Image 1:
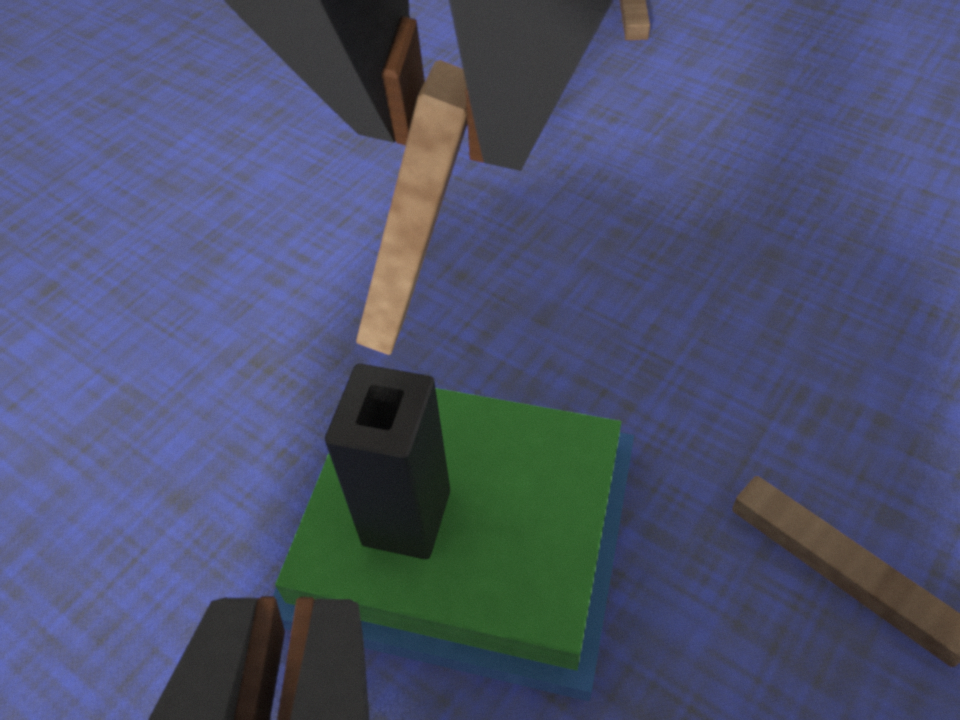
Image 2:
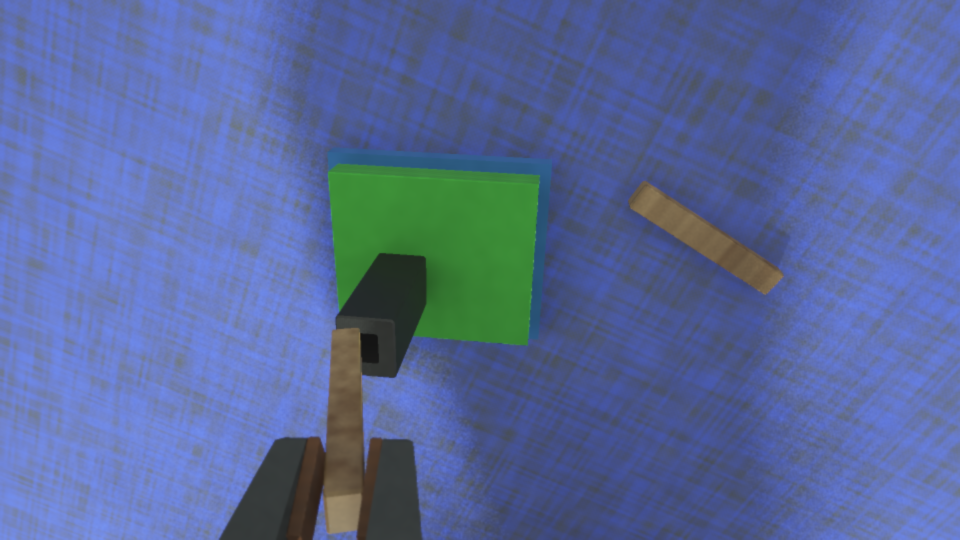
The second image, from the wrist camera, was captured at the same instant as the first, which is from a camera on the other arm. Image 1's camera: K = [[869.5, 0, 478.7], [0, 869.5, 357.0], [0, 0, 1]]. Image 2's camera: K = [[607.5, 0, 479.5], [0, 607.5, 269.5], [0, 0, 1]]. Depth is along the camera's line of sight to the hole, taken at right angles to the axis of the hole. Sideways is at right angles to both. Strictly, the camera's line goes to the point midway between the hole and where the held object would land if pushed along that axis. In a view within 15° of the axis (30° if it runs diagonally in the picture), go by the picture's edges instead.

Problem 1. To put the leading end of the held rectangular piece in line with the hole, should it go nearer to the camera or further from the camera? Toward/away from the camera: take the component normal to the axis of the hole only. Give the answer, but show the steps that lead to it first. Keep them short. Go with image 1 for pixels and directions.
Image 1: leading end at [380, 332], hole at [380, 407]
Image 2: leading end at [346, 343], hole at [365, 348]
Let g be the gap along the axis, d the offset away from image 1's camera, and s the offset to the right in image 1
s ≈ 2.5 mm
In image 1 it looks 10.8 mm out along the axis: 0.58 g + 0.81 d - 0.01 s = 10.8
In image 2 it looks 0.9 mm out along the axis: 0.59 g - 0.47 d - 0.66 s = 0.9
Solving: g = 9.5 mm, d = 6.5 mm
Answer: Nearer
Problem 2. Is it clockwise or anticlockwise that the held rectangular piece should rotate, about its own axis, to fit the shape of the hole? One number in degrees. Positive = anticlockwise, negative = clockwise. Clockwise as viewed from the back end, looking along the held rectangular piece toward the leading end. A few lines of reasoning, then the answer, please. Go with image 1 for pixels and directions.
Across its leading end, its midline runs from [365, 326] to [394, 337]
Matched to the hole, that would run from [365, 326] to [394, 337]
So it's rolled about 0°
Answer: 0
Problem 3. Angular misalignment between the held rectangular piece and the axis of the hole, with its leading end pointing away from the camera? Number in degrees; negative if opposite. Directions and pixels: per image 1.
7
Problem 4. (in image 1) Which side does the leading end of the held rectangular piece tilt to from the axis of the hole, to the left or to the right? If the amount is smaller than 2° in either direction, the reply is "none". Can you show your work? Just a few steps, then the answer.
Leading end at [380, 332]
30 mm back along its center line: [421, 190]
If it were straight, that would be at [346, 176]
The difference has a component of 69.0 px to the right
At about 8.24 px/mm, that's 69.0 / 8.24 = 8.4 mm
Its back end leans asin(8.4 / 30) = 16° that way, so its leading end points to the left
Answer: Left
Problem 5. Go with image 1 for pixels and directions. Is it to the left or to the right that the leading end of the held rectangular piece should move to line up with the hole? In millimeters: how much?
2.5 mm left
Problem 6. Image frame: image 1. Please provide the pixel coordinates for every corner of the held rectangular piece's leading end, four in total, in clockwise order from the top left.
[372, 310], [401, 321], [388, 353], [358, 343]
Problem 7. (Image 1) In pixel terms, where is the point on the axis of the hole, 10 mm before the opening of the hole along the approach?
[370, 367]
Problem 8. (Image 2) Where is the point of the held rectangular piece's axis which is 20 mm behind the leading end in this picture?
[346, 401]
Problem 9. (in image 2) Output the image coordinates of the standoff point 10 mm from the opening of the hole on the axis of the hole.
[352, 373]
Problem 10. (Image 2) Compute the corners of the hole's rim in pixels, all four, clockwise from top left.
[352, 332], [377, 334], [379, 363], [354, 361]
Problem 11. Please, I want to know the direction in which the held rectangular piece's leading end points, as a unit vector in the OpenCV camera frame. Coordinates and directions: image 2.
[-0.19, -0.39, 0.90]
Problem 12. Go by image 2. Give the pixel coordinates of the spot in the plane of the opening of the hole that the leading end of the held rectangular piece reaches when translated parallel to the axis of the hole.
[360, 320]
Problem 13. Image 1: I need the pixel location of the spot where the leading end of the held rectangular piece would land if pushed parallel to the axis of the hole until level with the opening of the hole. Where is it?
[388, 370]
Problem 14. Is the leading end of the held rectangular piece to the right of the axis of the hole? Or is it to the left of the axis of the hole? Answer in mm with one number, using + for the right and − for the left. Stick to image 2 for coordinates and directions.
-4.0
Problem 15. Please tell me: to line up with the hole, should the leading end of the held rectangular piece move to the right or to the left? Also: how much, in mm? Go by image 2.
4.0 mm right
